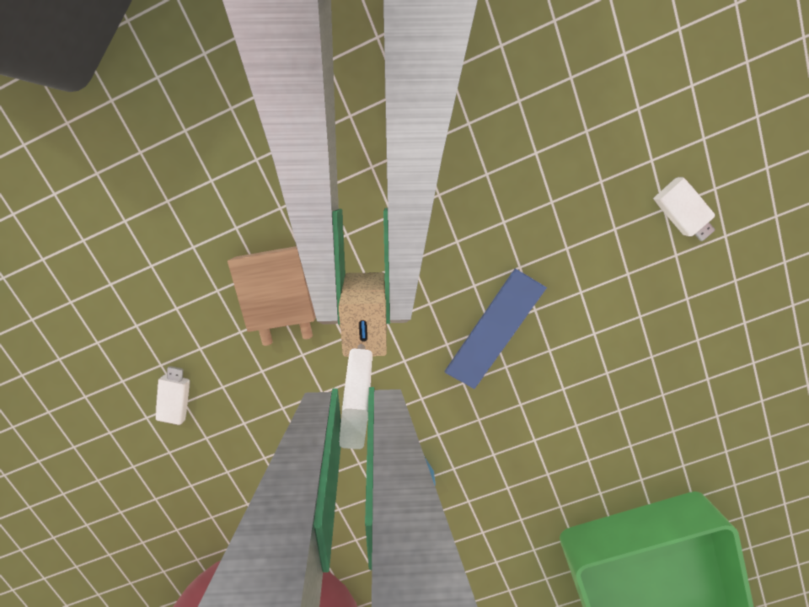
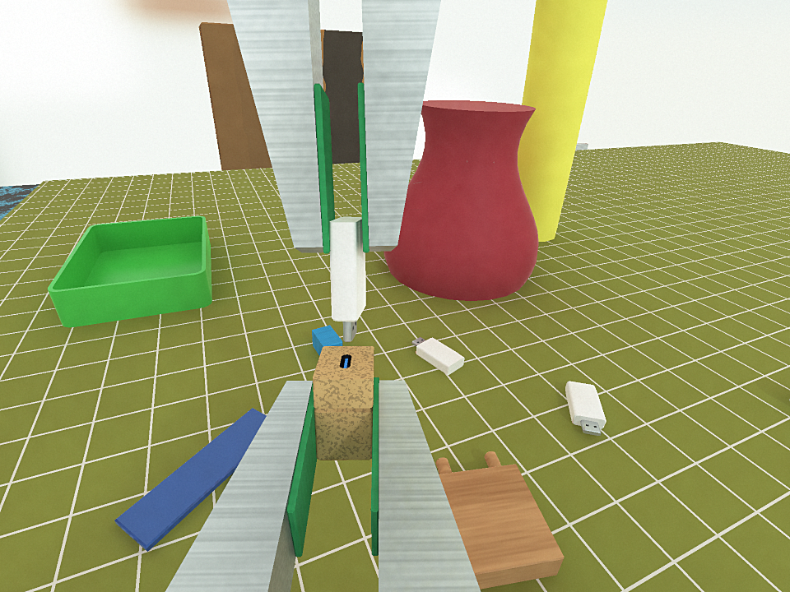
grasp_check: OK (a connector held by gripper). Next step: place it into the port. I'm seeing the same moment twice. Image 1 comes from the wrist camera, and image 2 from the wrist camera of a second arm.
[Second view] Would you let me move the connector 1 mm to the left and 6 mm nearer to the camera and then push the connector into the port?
Not yet. Twist the connector 8.2° anticlockwise, as seen from its tail end. Then make that move, and guide it straight in.
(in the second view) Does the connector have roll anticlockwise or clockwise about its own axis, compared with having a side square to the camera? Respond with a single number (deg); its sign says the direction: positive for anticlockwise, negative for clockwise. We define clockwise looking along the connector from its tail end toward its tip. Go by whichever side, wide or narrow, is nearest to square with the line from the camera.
-12.6
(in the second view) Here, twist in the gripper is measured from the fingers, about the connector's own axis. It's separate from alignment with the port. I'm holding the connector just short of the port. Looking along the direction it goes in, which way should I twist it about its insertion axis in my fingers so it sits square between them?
Counterclockwise
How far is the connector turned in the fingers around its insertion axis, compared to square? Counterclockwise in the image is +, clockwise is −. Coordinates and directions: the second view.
-8.2°
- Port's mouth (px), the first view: (363, 331)
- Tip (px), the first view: (360, 353)
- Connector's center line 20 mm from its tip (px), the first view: (356, 396)
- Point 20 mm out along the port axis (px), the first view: (359, 369)
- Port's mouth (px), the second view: (345, 361)
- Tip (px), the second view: (350, 336)
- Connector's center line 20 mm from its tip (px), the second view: (348, 266)
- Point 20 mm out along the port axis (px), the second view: (344, 289)
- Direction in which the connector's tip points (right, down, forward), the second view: [-0.01, 0.96, 0.26]
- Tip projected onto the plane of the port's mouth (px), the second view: (350, 352)
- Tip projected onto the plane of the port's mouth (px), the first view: (361, 345)
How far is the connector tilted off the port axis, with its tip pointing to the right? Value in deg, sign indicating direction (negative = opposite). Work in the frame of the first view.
0.0
